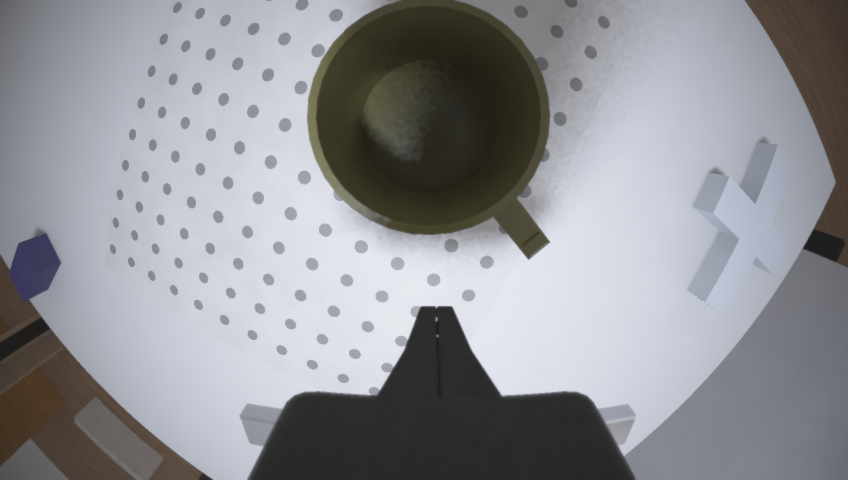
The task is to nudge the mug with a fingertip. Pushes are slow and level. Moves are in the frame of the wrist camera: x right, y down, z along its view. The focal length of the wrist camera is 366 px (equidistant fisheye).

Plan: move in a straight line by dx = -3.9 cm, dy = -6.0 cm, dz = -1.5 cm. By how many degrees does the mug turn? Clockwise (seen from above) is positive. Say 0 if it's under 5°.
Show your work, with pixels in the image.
The push goes from (436, 310) to (332, 154).
In the image, it goes mostly up.
The center of mass is at (436, 131). Projected to the push's height, it's at (438, 126).
The push's line passes left of the center of mass.
Pushing up, left of the center of mass, turns it clockwise.
Answer: 29
